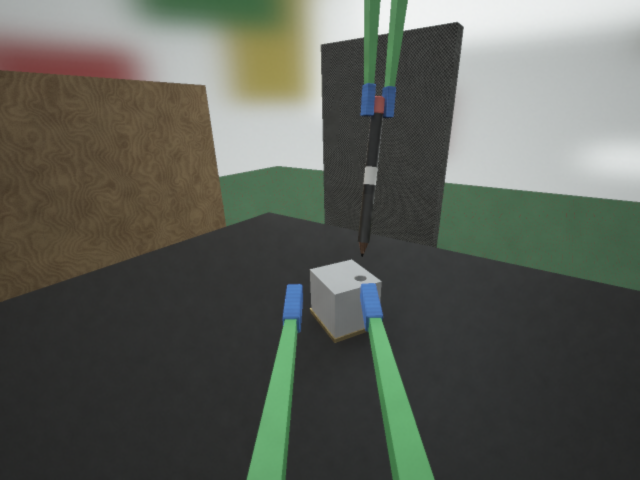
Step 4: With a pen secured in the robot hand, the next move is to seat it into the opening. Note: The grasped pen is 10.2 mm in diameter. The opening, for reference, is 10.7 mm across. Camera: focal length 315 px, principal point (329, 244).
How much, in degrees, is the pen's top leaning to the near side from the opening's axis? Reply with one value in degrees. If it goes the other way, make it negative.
-16
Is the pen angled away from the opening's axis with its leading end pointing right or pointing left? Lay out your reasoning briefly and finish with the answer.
Leading end at (362, 256)
50 mm back along its center line: (368, 198)
If it were straight, that would be at (363, 200)
The difference has a component of 4.7 px right
At about 1.22 px/mm, that's 4.7 / 1.22 = 3.9 mm
Its top leans asin(3.9 / 50) = 4° that way, so its leading end points left
Answer: Left
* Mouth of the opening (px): (360, 278)
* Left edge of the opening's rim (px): (354, 277)
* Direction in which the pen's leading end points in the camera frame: [-0.09, 0.99, 0.12]
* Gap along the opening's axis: 21.7 mm
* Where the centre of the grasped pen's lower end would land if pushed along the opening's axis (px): (361, 279)
